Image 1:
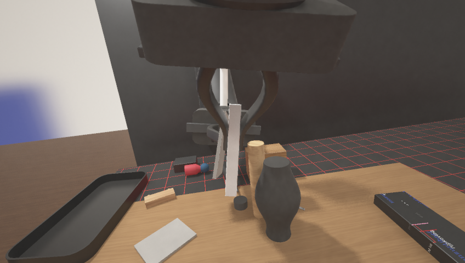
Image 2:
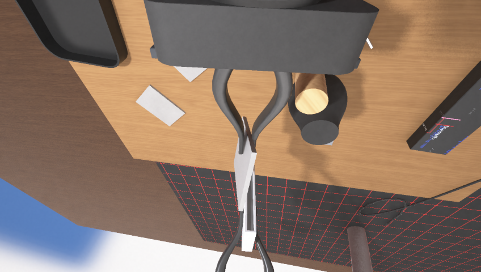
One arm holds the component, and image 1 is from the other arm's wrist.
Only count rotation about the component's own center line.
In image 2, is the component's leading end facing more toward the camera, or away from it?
Away
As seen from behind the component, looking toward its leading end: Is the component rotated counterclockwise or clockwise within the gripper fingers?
Counterclockwise
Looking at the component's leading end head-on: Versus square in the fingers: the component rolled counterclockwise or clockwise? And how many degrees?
Clockwise, 6.1 degrees
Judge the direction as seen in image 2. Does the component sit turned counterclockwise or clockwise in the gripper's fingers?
Counterclockwise
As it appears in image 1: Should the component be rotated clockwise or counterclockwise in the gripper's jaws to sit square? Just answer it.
Counterclockwise
